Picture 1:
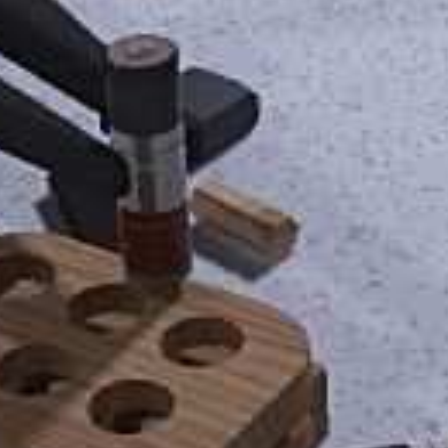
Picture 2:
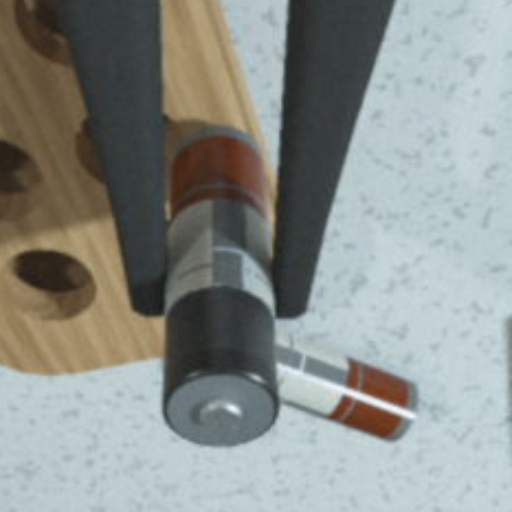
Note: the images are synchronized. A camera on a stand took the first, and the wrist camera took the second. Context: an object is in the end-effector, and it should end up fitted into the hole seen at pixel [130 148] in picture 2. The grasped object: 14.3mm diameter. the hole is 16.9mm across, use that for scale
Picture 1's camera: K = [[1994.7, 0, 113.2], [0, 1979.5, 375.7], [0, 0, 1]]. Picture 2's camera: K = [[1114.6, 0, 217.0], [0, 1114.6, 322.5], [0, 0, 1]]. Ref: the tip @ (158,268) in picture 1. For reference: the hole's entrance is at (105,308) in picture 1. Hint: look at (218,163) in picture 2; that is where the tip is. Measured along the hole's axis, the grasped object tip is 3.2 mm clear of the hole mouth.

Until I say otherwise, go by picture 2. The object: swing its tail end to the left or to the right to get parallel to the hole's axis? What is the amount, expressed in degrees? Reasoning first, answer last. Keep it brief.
Tip at (218,163)
50 mm back along its center line: (220,411)
If it were straight, that would be at (213,411)
The difference has a component of 7.7 px to the right
At about 8.31 px/mm, that's 7.7 / 8.31 = 0.9 mm
Its tail end leans asin(0.9 / 50) = 1° that way, so its tip points to the left
=> left, 1°
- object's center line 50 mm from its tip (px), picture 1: (140,50)
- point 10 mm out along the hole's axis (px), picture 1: (100,267)
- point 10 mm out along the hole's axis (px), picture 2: (125,187)
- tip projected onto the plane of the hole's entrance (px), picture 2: (218,150)
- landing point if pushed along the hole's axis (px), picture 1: (159,281)

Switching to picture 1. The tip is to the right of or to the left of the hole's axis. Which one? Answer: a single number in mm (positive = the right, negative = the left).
11.5

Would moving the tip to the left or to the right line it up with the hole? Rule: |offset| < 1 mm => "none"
left
